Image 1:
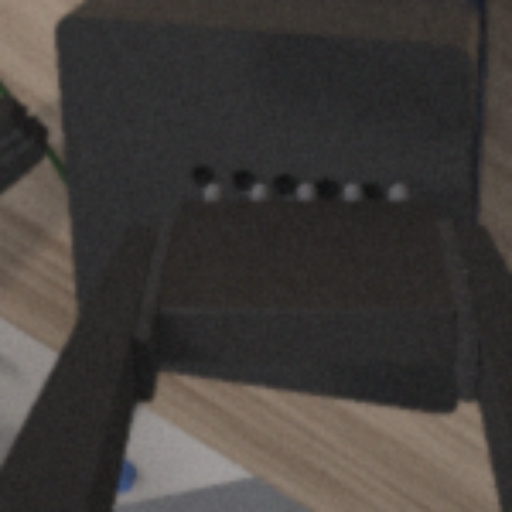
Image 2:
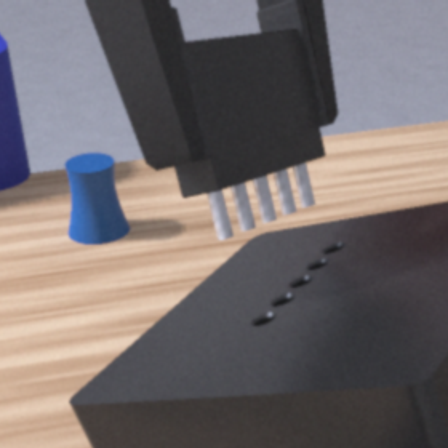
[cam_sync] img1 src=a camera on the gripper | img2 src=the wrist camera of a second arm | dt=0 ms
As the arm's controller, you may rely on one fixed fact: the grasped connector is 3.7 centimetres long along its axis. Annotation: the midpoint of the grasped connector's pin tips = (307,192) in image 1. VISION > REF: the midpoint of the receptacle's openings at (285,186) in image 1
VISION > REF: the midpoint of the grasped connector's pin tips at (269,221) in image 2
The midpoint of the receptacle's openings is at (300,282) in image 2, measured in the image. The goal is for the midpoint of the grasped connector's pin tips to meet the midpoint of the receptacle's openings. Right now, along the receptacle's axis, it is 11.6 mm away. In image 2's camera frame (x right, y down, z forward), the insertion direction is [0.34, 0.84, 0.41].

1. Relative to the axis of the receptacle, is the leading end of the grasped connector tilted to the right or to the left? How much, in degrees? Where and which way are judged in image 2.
left, 7 degrees

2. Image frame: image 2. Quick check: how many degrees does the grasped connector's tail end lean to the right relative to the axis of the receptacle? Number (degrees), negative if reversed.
7

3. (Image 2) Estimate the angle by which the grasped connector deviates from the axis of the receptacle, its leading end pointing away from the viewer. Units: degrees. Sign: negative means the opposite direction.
-10

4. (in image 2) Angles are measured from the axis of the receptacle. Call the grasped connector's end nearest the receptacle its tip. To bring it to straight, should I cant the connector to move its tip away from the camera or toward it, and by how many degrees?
Tip away from the camera, 10°

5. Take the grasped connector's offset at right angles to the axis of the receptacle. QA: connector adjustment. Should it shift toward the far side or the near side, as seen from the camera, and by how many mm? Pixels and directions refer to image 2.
Near side, 9 mm

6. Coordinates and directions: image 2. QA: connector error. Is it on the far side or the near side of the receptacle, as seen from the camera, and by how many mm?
Far side, 9 mm
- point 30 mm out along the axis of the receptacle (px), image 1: (241,287)
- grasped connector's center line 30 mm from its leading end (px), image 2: (234,74)
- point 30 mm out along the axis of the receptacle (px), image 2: (249,143)
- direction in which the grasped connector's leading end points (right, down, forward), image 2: [0.24, 0.94, 0.25]
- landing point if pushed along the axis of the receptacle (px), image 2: (288,271)
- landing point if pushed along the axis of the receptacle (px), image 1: (320,158)

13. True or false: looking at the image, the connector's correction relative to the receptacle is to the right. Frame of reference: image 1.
False

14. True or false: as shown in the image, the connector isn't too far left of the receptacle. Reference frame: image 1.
True
